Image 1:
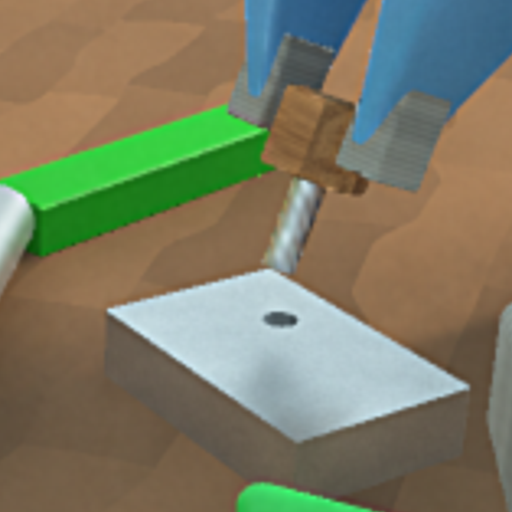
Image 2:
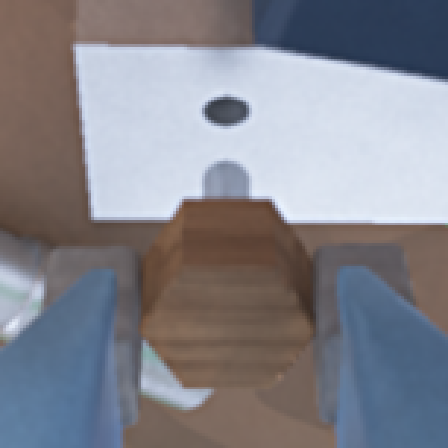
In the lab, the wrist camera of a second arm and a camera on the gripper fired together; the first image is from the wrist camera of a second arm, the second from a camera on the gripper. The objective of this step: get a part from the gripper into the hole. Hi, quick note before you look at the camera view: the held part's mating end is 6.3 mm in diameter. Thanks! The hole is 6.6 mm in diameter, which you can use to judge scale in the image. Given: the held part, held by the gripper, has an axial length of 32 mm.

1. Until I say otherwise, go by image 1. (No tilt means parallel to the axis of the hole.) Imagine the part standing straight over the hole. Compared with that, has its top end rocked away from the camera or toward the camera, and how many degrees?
Away from the camera, 15 degrees.
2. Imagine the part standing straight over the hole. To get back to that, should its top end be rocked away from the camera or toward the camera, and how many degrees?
Toward the camera, 15 degrees.
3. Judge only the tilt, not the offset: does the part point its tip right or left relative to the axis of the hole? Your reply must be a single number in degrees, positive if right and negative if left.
-16
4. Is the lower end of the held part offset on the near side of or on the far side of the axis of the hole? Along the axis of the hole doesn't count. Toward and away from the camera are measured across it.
near side
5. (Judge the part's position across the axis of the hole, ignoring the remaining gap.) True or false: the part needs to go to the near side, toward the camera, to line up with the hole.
False
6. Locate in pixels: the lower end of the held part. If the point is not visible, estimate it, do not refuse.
(278, 268)
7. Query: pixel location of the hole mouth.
(280, 319)
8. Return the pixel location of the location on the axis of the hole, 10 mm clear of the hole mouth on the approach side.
(284, 269)
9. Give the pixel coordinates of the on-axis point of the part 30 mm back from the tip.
(337, 109)
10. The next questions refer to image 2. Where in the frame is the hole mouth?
(226, 111)
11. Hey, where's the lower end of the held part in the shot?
(226, 180)
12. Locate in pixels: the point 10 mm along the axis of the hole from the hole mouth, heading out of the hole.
(227, 171)
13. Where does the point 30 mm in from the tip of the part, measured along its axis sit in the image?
(228, 324)
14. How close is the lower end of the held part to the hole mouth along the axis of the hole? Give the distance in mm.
10.6 mm
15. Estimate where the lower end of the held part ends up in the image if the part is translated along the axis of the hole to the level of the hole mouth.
(225, 117)
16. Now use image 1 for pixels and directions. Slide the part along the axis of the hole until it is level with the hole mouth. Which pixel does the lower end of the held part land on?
(274, 320)
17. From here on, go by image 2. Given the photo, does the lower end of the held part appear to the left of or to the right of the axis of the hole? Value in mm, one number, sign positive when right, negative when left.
-0.1
